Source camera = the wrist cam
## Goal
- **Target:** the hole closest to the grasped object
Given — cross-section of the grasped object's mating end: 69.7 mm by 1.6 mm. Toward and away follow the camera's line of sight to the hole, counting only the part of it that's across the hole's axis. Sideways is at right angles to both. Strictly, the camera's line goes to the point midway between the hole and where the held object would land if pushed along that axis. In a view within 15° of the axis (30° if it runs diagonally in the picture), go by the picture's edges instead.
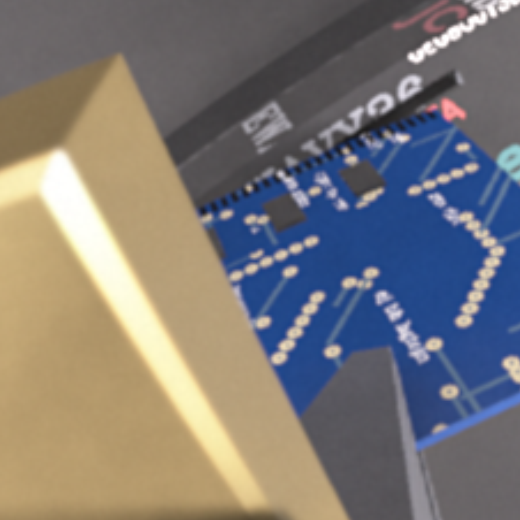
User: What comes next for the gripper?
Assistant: Twist the grasped object 13° counterclockwise, as seen from its rear end. Move the grasped object 5.6 mm right and 4.6 mm away from the camera. Then slide it straight in.
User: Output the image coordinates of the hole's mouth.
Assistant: [294, 183]
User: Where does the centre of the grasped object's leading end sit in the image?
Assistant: [258, 184]
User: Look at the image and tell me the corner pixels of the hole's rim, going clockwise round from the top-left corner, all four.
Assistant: [135, 291], [454, 71], [460, 84], [146, 301]
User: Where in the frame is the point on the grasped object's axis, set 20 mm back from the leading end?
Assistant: [289, 237]
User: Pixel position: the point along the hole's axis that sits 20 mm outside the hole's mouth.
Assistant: [327, 235]
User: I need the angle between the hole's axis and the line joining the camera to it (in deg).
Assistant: 31
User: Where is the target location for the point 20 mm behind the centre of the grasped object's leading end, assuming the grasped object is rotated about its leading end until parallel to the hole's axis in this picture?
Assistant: [288, 237]
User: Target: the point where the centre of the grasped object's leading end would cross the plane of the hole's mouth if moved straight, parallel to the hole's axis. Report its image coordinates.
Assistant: [256, 180]
